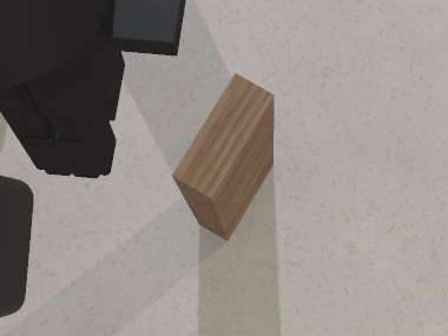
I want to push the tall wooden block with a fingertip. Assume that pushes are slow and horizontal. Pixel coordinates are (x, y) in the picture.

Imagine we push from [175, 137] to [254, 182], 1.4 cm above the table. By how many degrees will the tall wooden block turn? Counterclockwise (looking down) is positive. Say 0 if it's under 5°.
-65
